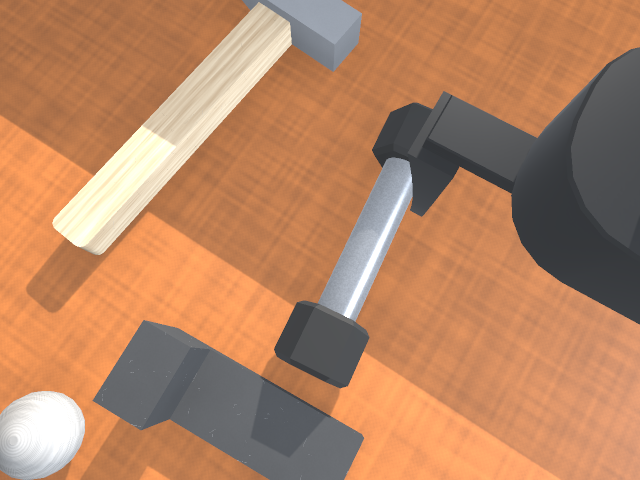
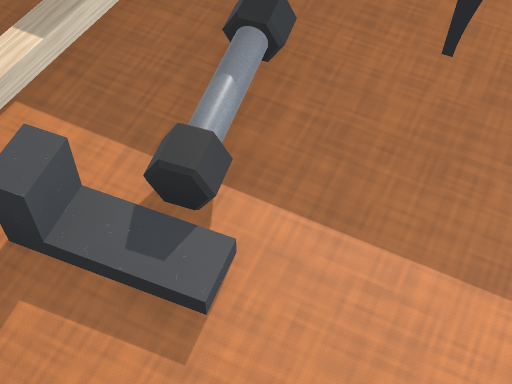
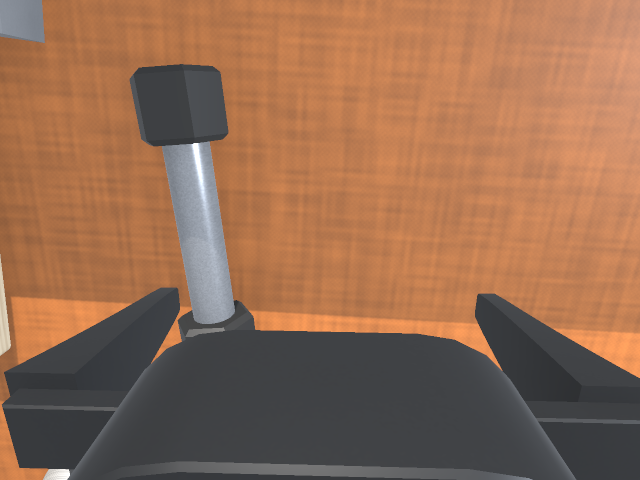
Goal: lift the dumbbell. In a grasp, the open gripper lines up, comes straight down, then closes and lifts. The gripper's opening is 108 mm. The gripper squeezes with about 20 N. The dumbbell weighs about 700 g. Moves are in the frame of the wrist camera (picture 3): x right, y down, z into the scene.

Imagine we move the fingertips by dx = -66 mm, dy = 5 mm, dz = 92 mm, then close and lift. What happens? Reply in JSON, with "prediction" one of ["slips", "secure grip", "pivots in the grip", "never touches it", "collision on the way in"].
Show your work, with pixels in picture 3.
Open fingertips: [120, 284] and [303, 288]
Their height above the table: 18 mm
Way in: clear.
The fingers overlap it by 14 mm from their tips.
Width at the pads: 24 mm
Once gripped, the pads press on it about 5° from head-on.
Weight: about 700 g
Center of mass: [201, 233], 34 mm horizontally from the middle of where it's gripped
That's more twist than the pads can resist.
Answer: {"prediction": "pivots in the grip"}

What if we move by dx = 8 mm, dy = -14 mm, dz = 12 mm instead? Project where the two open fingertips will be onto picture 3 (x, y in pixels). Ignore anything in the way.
[210, 258] and [485, 263]
